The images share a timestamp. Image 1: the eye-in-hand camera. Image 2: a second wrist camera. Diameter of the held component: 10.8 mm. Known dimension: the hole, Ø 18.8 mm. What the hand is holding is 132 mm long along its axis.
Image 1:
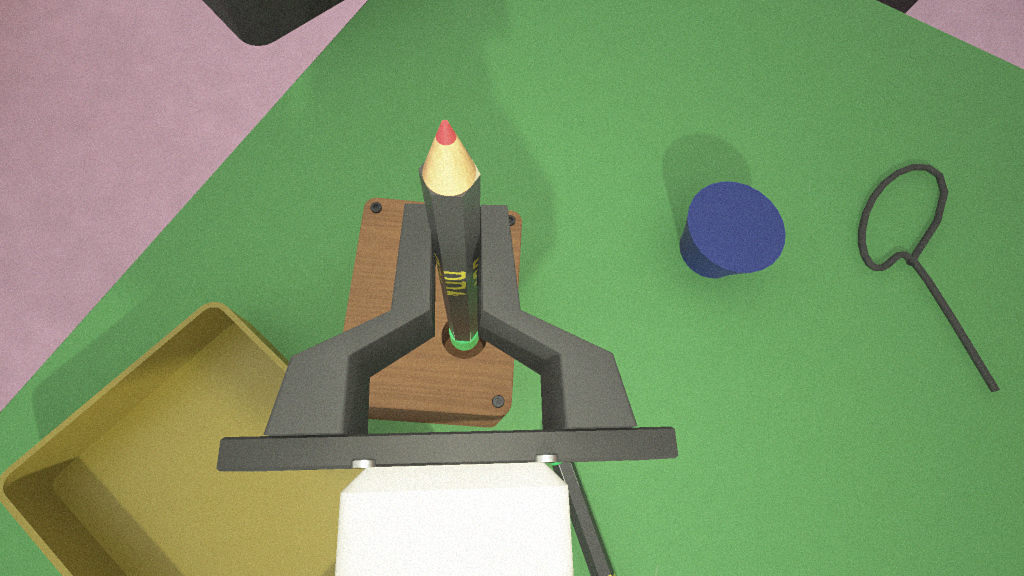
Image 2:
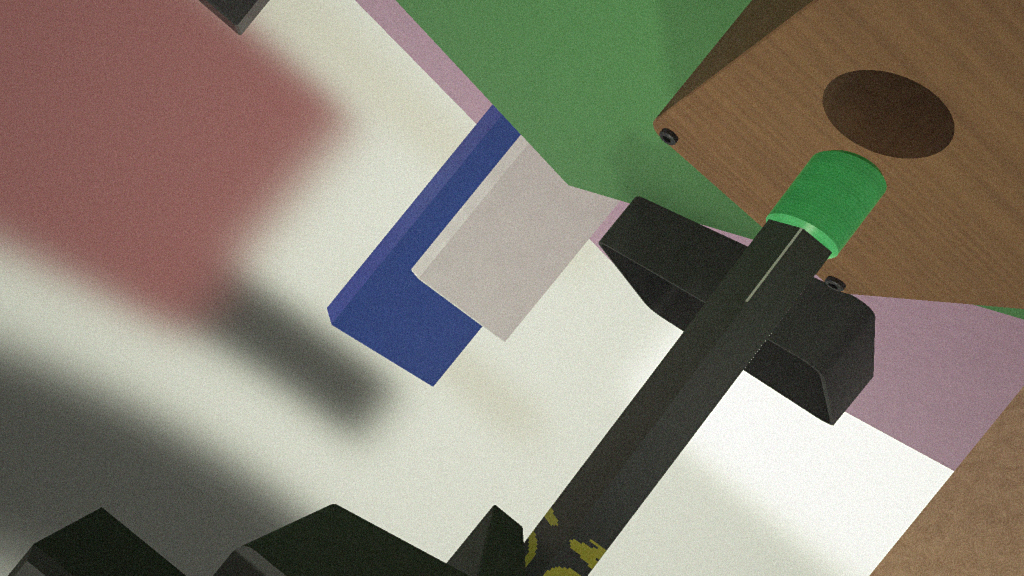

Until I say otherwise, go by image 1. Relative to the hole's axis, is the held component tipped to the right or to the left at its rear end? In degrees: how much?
2 degrees left

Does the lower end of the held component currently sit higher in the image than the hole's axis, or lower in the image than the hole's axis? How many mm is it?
3.3 mm lower

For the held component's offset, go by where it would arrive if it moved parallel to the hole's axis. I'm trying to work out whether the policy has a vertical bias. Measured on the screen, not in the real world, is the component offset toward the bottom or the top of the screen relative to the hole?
Bottom
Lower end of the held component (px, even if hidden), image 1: x=464, y=337
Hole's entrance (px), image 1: x=464, y=336
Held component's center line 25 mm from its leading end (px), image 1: x=463, y=319
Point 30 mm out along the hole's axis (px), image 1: x=465, y=315
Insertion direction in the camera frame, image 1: [-0.08, 0.32, 0.94]
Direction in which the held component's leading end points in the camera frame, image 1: [-0.05, 0.32, 0.94]
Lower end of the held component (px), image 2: x=850, y=169
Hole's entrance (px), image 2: x=883, y=116
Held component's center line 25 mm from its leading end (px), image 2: x=747, y=306
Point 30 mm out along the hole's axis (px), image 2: x=758, y=269
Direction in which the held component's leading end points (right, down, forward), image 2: [0.60, -0.80, 0.00]
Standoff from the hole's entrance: 11.3 mm
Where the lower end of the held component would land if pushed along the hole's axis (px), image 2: x=899, y=109
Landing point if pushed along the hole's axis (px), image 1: x=464, y=344
